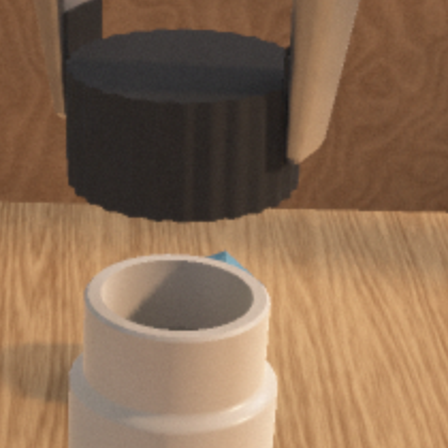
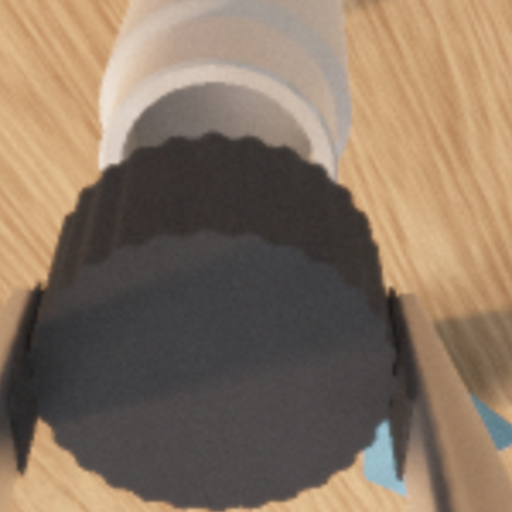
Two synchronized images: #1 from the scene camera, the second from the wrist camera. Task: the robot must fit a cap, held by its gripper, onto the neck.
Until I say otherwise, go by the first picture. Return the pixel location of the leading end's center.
[183, 176]

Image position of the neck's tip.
[177, 293]

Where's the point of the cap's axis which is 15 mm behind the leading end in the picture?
[184, 104]

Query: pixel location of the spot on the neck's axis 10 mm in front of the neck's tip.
[179, 249]

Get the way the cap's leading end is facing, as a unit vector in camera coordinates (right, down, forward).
[-0.01, 0.89, 0.46]

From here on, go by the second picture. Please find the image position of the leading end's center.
[217, 277]

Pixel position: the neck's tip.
[218, 173]

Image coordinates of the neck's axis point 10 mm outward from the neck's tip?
[214, 206]

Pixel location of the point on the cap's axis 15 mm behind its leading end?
[214, 344]

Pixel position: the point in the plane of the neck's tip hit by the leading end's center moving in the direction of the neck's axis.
[227, 190]

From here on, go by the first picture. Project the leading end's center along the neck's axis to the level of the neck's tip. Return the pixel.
[177, 286]

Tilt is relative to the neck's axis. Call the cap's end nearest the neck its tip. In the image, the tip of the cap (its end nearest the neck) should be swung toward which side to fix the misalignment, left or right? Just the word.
left

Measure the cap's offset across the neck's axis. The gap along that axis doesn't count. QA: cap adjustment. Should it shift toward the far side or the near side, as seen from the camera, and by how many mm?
Near side, 3.3 mm

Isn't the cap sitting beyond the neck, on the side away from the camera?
Yes
